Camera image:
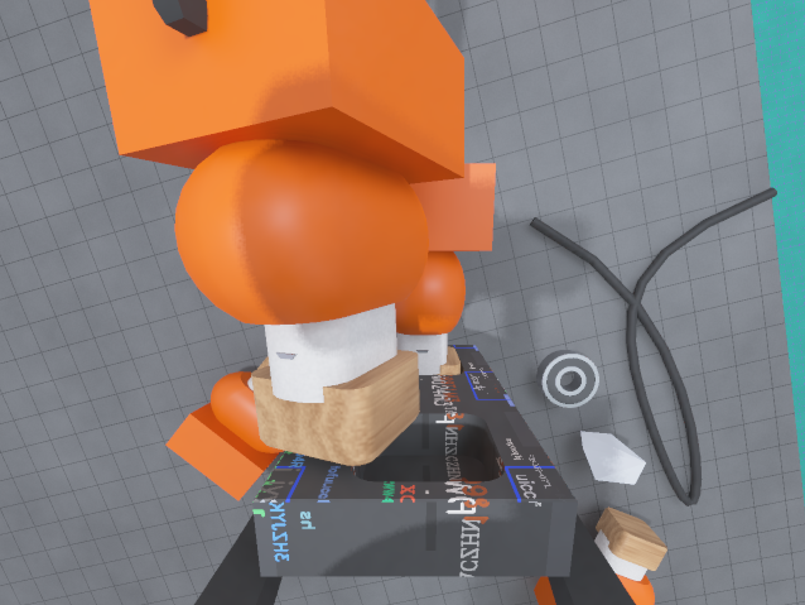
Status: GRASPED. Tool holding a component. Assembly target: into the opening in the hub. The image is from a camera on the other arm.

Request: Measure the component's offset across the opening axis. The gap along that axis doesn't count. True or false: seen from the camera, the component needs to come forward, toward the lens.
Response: True
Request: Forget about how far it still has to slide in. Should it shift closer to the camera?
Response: Yes
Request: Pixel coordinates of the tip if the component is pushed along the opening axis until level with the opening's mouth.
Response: [345, 439]
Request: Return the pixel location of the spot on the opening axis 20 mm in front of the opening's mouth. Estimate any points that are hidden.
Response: [427, 356]
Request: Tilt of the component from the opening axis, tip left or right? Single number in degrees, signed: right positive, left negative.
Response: +2
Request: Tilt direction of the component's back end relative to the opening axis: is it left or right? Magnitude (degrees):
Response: 2 deg left
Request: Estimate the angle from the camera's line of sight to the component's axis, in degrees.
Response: 65
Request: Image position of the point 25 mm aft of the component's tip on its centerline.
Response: [336, 318]
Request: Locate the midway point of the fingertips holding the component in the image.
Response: [322, 103]
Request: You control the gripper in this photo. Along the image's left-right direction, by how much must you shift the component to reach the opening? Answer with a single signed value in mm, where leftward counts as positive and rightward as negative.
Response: -18.3 mm
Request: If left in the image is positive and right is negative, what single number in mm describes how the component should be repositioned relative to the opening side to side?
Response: -18.3 mm
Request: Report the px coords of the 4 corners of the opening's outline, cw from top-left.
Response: [366, 413], [482, 413], [511, 481], [346, 481]
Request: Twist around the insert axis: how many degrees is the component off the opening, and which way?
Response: 24°, clockwise
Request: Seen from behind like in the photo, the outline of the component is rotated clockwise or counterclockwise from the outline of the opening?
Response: clockwise
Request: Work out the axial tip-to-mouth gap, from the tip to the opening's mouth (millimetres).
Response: 3.1
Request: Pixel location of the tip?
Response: [345, 427]
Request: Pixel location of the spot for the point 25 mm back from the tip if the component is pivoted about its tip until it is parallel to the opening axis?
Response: [340, 318]
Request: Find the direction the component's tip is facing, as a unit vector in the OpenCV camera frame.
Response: [0.03, 0.97, 0.23]
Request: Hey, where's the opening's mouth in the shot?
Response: [426, 441]
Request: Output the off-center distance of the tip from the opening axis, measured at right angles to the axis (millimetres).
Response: 18.5
